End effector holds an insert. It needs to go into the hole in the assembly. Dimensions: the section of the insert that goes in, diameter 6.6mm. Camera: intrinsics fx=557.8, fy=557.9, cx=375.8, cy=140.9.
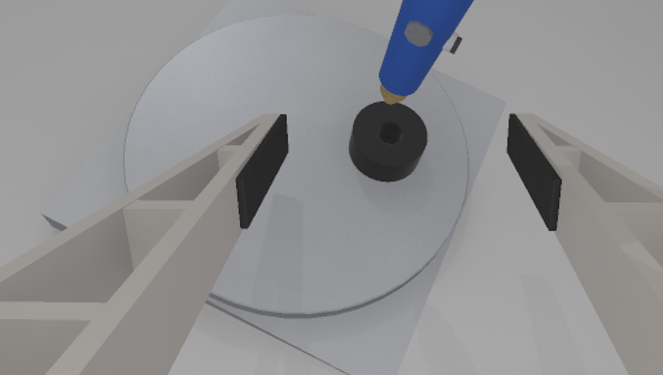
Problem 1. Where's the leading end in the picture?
(389, 99)

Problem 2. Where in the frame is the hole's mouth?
(390, 132)

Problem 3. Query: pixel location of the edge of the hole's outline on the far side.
(393, 122)

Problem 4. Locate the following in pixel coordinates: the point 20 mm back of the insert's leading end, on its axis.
(414, 45)

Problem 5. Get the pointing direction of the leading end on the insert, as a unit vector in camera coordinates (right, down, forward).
[-0.24, 0.49, 0.84]

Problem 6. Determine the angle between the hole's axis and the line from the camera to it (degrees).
33

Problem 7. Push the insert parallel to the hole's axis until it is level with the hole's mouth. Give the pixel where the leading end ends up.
(375, 144)

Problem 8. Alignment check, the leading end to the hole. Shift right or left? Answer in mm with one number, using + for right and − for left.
+2.8

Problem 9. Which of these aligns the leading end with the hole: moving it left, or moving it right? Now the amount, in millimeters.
2.8 mm right

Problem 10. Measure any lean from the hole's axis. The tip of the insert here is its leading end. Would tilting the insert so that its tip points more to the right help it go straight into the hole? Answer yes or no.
yes

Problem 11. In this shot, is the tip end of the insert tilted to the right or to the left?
It's tilted to the left.

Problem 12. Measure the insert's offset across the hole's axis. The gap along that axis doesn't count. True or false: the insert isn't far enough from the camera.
True

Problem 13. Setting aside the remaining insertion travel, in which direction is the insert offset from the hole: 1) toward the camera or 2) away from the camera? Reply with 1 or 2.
1
